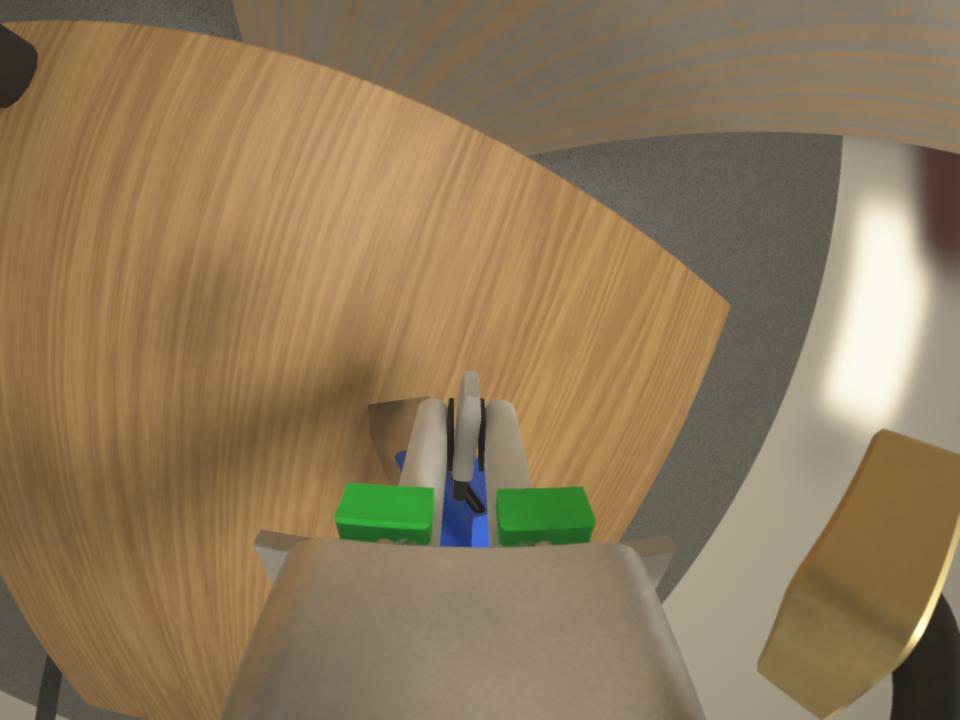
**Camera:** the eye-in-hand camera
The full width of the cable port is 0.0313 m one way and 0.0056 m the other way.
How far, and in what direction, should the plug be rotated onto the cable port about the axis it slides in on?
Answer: 24 degrees counterclockwise
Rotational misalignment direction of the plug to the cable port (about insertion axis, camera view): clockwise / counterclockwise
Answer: clockwise
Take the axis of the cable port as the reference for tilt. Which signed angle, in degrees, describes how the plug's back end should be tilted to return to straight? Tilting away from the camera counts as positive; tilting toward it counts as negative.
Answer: -2°
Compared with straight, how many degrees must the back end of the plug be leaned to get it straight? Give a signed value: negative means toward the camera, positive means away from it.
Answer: -2°
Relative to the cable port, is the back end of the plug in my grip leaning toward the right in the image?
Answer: Yes
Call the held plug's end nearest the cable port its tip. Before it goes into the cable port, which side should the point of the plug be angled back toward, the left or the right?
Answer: It should be angled back toward the right.
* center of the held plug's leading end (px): (459, 478)
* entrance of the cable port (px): (465, 490)
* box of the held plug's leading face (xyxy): [452, 458, 466, 501]
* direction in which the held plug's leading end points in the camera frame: [-0.12, 0.94, 0.31]
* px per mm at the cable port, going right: 2.3
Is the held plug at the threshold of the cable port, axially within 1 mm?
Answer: no
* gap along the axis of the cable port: 7 mm
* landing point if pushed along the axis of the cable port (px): (459, 490)
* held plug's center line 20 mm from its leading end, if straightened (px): (461, 439)
